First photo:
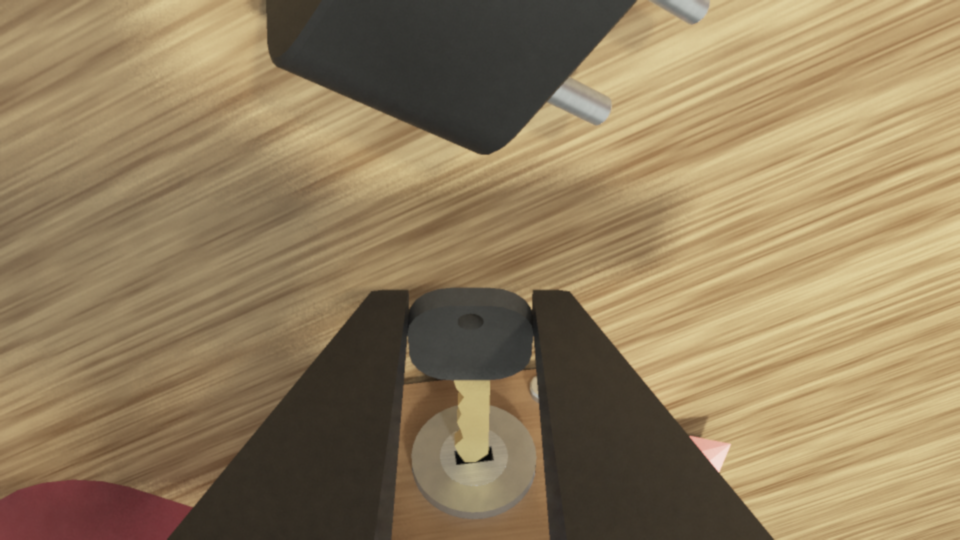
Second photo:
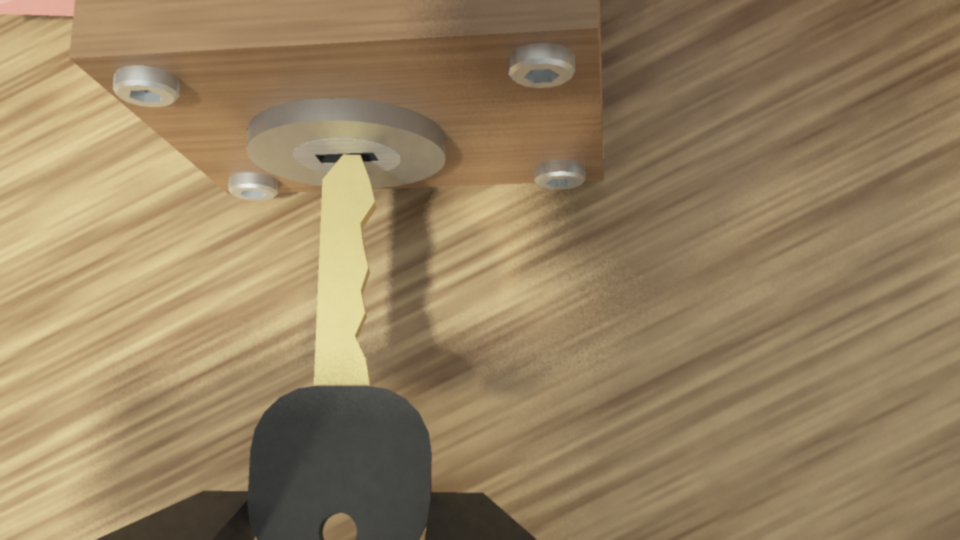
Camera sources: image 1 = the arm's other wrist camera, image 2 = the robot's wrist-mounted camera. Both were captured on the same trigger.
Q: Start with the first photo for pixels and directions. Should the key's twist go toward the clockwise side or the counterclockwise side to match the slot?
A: counterclockwise
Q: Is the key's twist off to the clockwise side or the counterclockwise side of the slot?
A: clockwise
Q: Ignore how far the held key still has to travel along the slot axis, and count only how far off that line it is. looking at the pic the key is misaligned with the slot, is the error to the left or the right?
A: to the left
